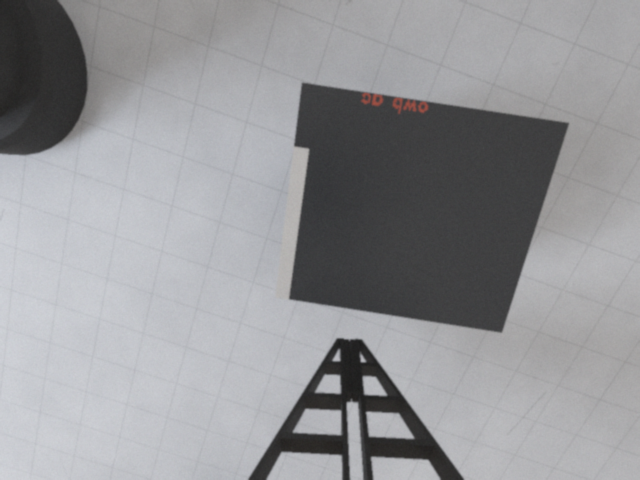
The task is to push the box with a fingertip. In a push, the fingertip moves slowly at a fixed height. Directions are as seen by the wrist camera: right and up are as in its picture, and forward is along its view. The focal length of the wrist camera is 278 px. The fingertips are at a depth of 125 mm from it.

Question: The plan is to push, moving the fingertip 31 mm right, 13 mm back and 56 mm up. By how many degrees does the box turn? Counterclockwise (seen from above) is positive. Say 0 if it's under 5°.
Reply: 31
